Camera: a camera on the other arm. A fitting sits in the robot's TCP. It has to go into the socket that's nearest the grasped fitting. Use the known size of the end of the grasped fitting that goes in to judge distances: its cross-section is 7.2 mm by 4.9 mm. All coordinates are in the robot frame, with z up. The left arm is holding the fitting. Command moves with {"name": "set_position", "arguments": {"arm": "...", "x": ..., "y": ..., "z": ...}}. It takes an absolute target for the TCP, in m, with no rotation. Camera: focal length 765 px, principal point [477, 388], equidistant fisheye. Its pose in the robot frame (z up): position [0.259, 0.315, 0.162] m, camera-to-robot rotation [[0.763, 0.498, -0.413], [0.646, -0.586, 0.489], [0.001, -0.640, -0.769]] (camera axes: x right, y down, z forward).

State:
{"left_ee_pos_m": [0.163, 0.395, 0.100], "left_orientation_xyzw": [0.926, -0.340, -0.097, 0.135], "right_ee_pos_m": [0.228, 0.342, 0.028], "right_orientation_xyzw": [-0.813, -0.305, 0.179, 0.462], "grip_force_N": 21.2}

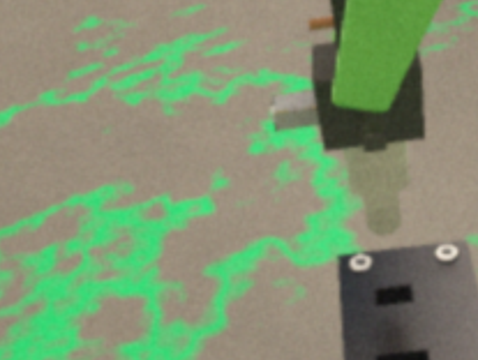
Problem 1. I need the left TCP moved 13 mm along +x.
{"name": "set_position", "arguments": {"arm": "left", "x": 0.176, "y": 0.395, "z": 0.100}}
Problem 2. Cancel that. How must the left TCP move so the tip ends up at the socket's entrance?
{"name": "set_position", "arguments": {"arm": "left", "x": 0.167, "y": 0.392, "z": 0.086}}
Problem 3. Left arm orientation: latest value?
[0.926, -0.340, -0.097, 0.135]
